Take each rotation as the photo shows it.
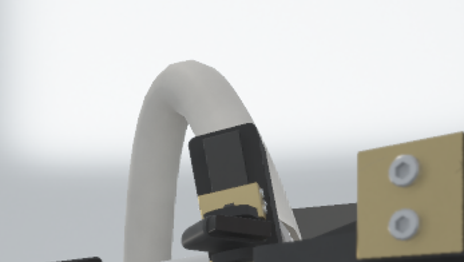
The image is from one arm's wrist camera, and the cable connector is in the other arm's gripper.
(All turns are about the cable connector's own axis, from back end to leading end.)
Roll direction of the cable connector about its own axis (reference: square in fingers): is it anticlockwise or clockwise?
clockwise

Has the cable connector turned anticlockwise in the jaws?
no

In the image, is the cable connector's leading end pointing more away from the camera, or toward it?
toward
